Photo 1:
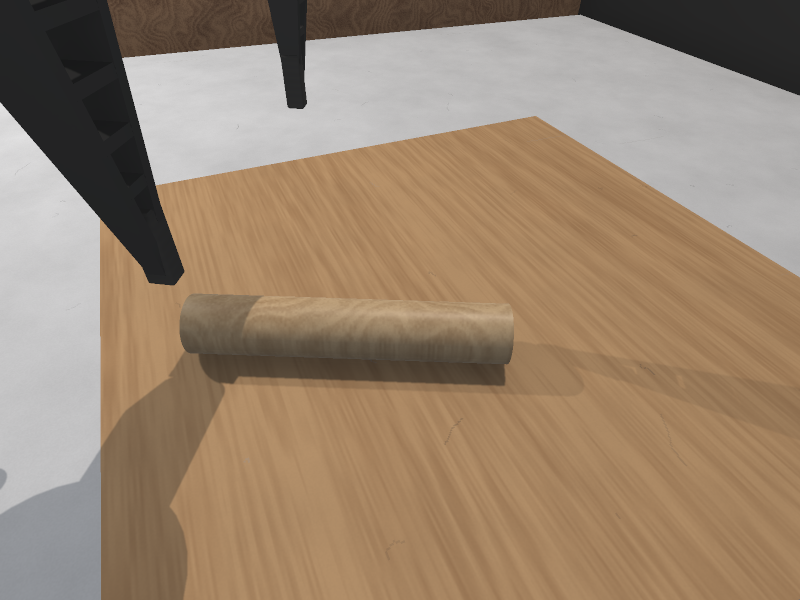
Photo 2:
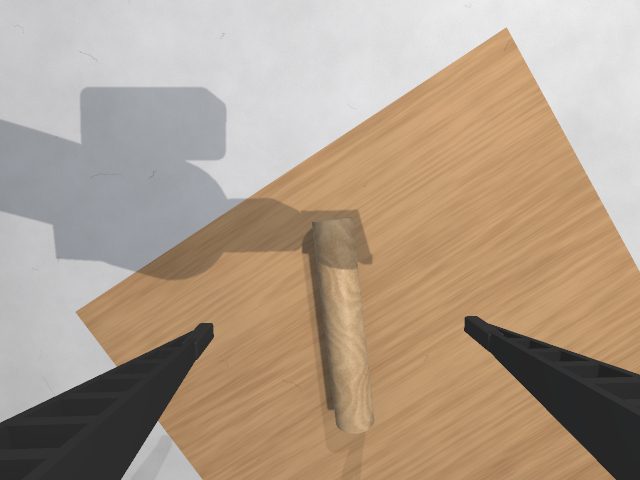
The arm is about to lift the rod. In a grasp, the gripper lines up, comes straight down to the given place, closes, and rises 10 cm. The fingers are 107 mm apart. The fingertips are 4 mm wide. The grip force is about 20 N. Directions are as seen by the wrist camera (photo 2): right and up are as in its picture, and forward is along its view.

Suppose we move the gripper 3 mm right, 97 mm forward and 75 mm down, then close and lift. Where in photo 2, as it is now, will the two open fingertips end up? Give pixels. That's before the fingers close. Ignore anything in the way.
(260, 398) and (409, 393)

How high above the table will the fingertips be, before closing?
4 mm

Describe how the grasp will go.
It's held firmly, and lifts cleanly.

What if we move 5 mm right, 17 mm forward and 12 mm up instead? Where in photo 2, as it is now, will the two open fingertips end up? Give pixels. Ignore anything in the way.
(235, 296) and (458, 291)

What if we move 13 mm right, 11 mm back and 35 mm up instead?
(238, 249) and (507, 243)
